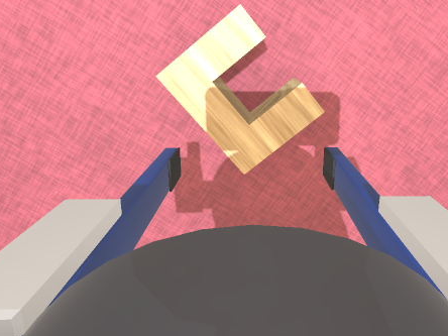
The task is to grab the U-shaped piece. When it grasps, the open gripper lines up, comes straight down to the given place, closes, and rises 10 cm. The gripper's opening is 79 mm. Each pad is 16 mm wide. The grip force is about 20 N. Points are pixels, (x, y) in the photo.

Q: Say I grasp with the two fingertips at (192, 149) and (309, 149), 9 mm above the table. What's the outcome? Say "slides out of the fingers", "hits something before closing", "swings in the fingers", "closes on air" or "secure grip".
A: slides out of the fingers
